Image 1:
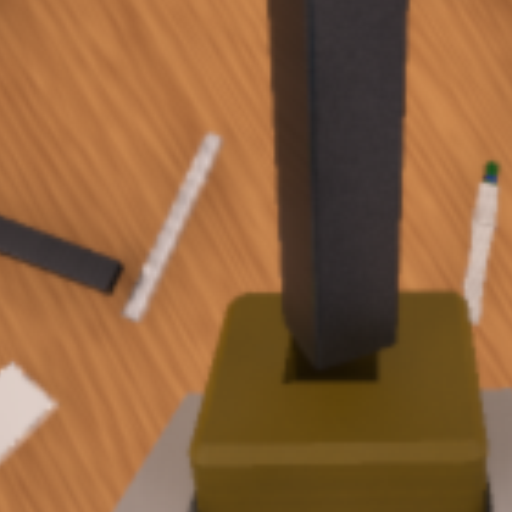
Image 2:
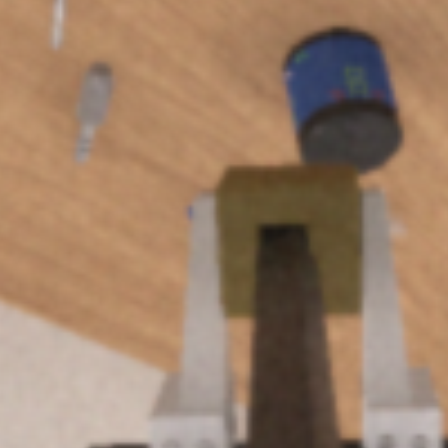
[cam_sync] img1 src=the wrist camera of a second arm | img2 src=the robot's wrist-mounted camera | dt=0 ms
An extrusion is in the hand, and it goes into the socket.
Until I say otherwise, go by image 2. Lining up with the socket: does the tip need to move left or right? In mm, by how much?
Left, 1 mm
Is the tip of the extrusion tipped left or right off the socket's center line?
Left
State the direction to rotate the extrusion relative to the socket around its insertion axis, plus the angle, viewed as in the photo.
clockwise, 28.1°
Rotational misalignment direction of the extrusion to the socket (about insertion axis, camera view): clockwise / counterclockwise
counterclockwise
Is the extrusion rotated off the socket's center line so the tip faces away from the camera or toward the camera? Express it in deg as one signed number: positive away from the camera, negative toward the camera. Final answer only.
-0.7
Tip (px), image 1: (339, 331)
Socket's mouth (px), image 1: (332, 352)
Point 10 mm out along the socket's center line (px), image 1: (328, 280)
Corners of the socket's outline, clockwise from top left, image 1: (291, 325), (378, 324), (377, 381), (282, 383)
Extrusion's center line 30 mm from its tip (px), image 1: (337, 81)
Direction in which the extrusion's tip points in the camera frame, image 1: [-0.03, 0.86, 0.52]
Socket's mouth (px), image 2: (283, 247)
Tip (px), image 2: (287, 259)
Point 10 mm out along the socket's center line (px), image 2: (281, 260)
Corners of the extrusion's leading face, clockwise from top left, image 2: (255, 251), (296, 228), (320, 267), (279, 290)
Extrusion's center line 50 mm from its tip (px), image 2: (291, 347)
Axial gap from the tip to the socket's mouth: 4 mm
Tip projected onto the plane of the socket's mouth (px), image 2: (288, 254)
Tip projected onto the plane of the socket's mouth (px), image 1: (340, 359)
